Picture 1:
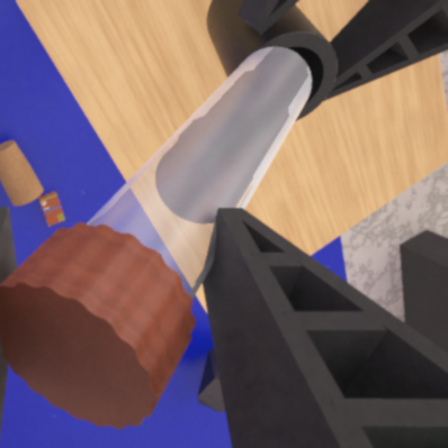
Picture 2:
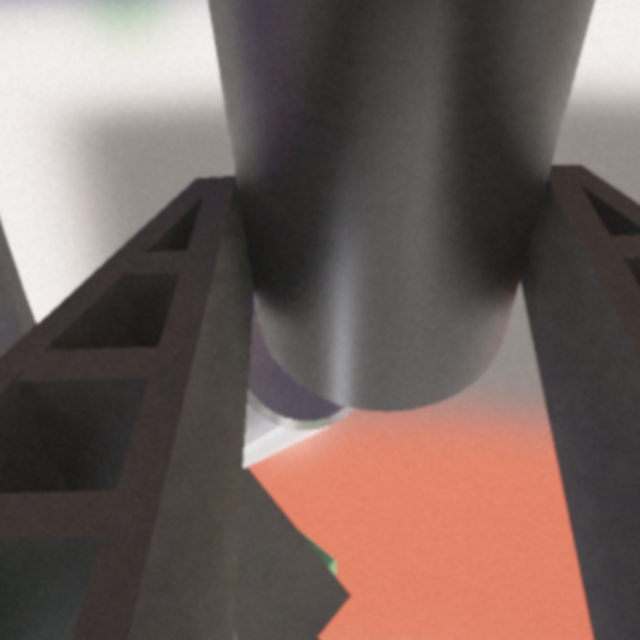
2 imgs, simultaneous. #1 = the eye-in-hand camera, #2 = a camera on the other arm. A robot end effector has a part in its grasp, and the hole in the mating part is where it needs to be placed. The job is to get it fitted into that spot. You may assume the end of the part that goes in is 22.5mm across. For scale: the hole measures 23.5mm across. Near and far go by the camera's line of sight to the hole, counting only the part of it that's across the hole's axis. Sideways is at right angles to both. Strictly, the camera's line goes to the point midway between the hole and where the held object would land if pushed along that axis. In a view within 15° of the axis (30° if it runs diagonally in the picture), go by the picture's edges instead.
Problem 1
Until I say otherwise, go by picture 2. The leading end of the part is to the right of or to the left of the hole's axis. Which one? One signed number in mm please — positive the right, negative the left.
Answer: -11
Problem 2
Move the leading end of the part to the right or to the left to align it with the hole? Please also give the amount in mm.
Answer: 11 mm right
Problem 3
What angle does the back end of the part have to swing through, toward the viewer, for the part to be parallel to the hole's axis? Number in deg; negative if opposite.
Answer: 17
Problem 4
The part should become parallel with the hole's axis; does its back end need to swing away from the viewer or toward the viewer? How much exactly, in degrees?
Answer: 17° toward
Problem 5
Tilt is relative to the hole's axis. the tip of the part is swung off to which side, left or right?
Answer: right
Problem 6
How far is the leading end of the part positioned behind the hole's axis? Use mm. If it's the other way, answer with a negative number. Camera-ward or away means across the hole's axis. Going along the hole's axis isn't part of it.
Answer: 2
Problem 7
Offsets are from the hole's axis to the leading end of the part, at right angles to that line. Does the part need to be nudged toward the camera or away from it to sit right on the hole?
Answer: Toward it
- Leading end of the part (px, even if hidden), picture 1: (271, 85)
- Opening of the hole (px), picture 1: (286, 82)
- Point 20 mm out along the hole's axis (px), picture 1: (304, 111)
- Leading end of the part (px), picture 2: (303, 352)
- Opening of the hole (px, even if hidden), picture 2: (382, 304)
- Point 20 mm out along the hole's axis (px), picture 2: (378, 384)
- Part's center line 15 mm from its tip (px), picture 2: (271, 377)
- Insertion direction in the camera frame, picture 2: [-0.01, -0.64, -0.77]
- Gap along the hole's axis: 14 mm
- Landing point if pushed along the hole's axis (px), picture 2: (297, 292)
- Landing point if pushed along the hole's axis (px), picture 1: (260, 65)
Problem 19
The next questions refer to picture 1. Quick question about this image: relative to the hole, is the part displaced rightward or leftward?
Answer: It's displaced leftward.
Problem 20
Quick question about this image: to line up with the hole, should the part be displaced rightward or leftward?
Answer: It should be displaced rightward.
